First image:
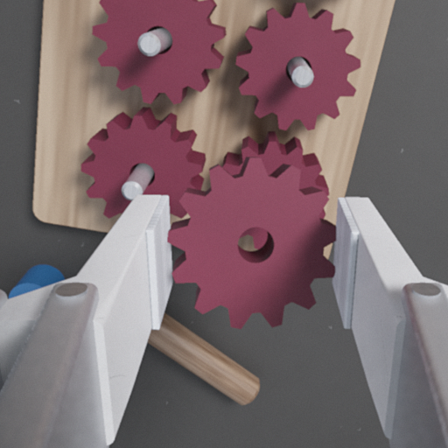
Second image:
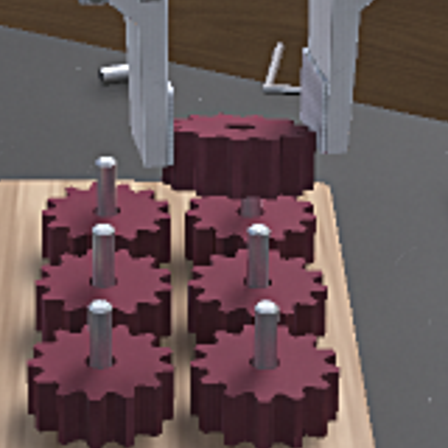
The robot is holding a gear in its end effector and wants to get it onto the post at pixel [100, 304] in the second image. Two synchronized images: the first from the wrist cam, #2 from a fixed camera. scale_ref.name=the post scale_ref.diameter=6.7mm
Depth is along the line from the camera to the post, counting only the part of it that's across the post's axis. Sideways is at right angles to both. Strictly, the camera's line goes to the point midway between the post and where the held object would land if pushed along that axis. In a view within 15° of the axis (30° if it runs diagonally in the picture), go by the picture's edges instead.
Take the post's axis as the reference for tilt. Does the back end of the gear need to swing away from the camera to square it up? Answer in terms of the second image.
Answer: No
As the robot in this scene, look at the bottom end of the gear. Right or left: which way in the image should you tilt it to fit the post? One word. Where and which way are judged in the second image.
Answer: right
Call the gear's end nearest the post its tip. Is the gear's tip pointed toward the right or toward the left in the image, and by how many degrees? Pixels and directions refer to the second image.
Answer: Toward the left, 2°
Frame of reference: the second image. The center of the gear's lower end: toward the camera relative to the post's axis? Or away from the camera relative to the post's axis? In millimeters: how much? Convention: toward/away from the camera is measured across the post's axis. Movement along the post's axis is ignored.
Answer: 7 mm away
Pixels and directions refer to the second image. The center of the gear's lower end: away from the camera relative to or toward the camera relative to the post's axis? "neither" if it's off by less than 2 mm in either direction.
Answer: away
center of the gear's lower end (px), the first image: x=251, y=234
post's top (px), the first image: x=131, y=192
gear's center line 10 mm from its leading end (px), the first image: x=254, y=240
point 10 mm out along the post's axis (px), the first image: x=124, y=202
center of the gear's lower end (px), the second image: x=237, y=184
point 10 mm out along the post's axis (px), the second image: x=100, y=273
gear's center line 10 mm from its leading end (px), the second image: x=239, y=149
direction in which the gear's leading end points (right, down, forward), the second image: [-0.03, 0.99, 0.14]
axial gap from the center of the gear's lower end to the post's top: 35 mm
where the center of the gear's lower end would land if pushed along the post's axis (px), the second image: x=235, y=293
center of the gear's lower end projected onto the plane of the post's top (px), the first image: x=252, y=193
